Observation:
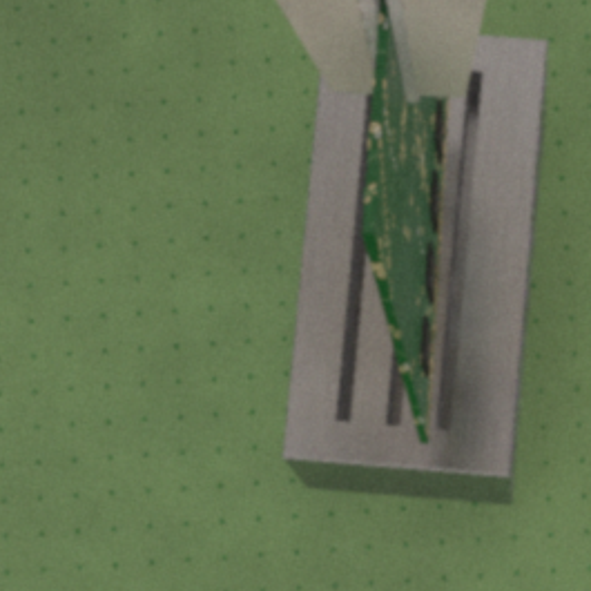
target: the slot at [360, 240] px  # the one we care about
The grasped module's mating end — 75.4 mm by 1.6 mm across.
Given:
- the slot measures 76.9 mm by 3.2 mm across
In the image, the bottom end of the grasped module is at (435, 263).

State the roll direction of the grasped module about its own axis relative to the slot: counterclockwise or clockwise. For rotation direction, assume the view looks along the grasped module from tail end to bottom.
counterclockwise
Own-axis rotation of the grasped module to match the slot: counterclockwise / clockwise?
clockwise
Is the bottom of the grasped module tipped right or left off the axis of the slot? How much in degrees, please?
2° left
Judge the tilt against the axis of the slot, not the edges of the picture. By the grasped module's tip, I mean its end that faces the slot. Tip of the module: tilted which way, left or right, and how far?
2° to the left
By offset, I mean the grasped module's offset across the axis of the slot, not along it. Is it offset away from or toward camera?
Toward
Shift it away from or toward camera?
Away
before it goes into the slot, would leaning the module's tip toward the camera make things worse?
yes
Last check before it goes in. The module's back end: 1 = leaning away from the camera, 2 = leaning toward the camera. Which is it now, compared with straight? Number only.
1
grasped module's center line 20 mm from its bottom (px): (421, 174)
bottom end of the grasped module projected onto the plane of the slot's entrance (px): (441, 292)
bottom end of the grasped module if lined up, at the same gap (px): (349, 207)
